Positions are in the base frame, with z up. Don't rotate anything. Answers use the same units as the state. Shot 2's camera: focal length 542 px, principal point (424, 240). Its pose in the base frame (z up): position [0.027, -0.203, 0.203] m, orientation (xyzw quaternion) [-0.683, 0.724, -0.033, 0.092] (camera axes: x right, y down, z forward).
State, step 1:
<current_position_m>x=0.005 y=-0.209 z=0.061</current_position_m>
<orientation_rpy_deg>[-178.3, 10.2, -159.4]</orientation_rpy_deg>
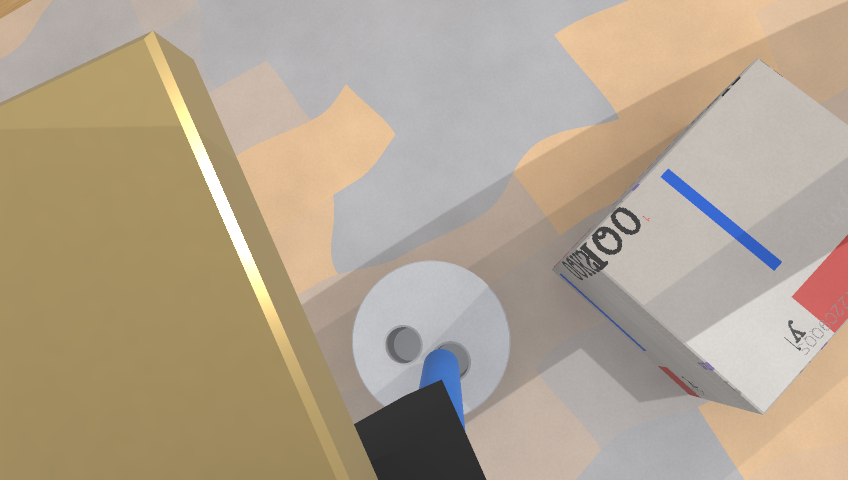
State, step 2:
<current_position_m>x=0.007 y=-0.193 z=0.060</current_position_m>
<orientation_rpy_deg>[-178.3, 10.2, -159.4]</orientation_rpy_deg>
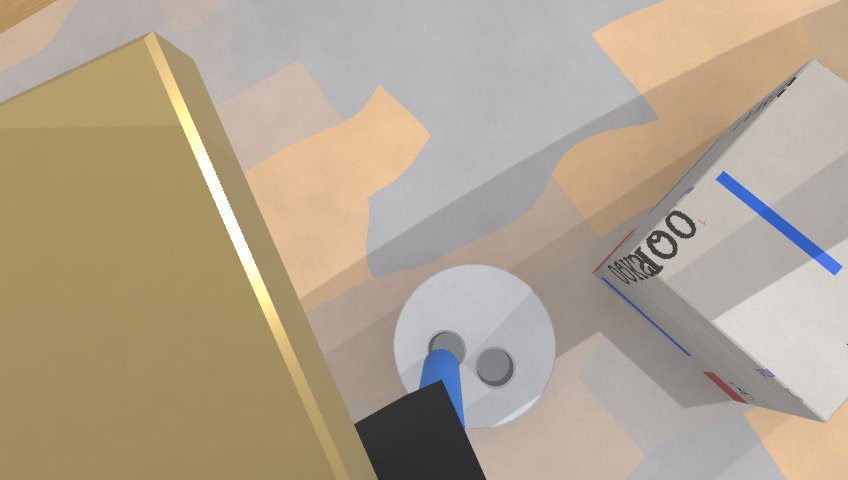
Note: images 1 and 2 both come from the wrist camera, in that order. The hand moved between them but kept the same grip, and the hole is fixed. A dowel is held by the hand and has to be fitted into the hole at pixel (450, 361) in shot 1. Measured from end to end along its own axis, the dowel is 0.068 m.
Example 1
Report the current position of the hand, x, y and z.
x=0.007 y=-0.193 z=0.060
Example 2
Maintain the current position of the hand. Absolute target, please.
x=0.007 y=-0.193 z=0.060
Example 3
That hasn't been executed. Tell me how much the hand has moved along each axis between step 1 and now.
x=0.002 y=0.016 z=-0.001
